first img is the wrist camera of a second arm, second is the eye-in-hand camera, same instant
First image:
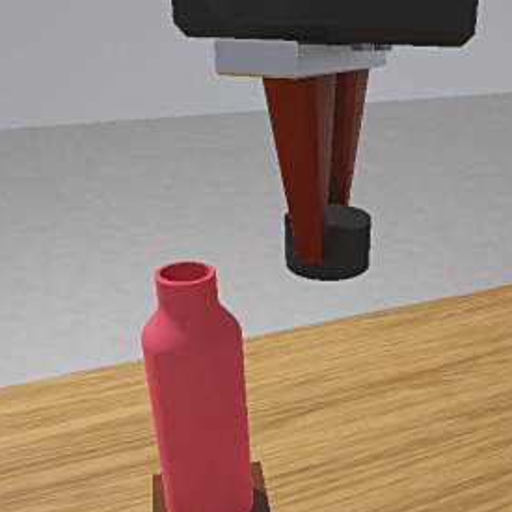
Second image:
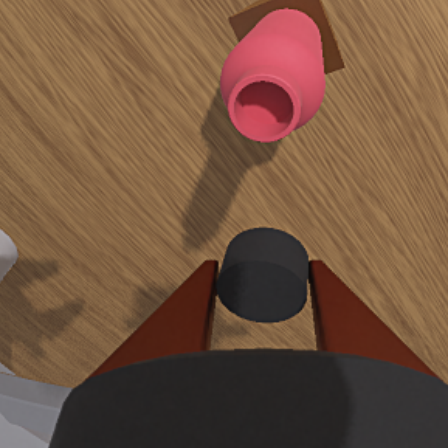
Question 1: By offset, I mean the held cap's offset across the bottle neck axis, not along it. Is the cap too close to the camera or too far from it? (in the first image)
Too close
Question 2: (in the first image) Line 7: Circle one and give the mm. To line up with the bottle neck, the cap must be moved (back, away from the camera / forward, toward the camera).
Back, away from the camera, 11.5 mm
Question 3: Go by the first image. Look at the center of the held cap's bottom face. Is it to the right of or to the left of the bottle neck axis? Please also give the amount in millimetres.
Right, 40.9 mm
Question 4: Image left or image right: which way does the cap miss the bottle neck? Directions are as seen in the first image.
Image right
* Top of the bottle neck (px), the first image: (185, 272)
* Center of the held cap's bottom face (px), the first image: (327, 264)
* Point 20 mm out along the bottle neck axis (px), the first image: (177, 205)
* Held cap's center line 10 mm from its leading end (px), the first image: (327, 230)
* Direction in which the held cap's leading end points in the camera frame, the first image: [-0.03, 0.83, 0.55]
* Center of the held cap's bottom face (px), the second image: (267, 259)
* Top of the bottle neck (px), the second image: (263, 109)
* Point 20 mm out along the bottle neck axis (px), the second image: (251, 145)
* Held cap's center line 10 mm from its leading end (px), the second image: (262, 284)
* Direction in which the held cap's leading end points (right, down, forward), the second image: [0.12, -0.51, 0.85]
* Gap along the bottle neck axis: 6.1 mm
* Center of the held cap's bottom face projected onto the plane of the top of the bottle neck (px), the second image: (269, 246)
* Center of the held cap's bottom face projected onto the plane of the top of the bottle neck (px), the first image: (327, 284)
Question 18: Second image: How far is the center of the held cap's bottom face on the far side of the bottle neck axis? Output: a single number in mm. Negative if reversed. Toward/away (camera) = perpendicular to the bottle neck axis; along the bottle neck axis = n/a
41.4
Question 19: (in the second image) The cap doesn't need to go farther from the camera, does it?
No, it doesn't.
